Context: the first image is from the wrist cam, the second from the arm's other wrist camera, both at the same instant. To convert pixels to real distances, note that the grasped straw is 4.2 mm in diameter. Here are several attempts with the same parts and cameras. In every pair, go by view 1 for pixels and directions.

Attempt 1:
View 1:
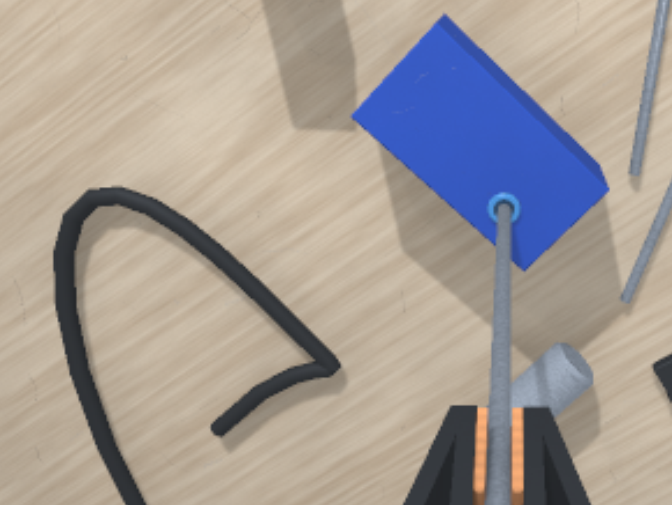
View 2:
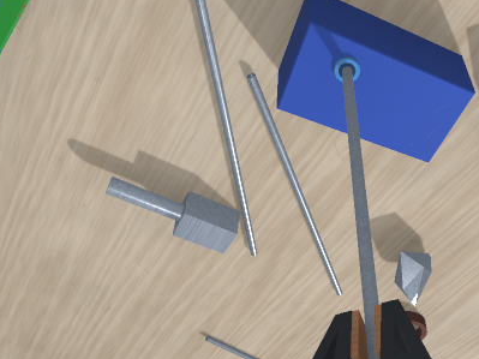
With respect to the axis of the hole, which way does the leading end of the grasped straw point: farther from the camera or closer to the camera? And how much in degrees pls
0°
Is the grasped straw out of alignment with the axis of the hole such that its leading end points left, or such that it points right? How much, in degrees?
0°

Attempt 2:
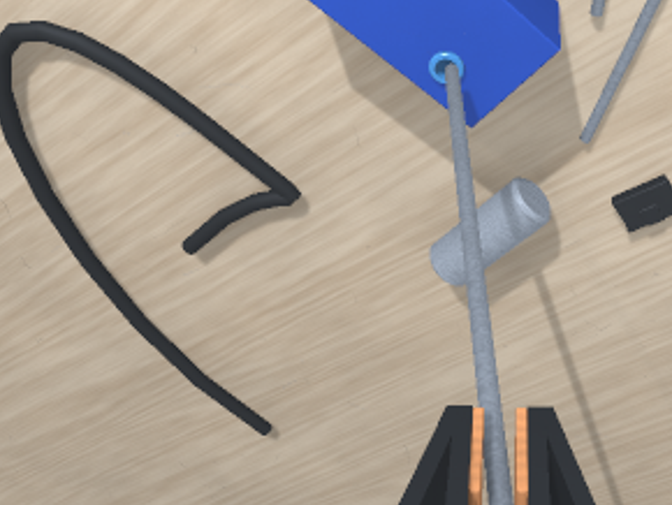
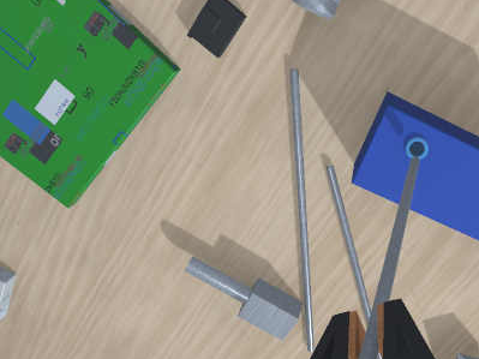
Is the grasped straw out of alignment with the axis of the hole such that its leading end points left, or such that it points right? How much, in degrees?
left, 8°
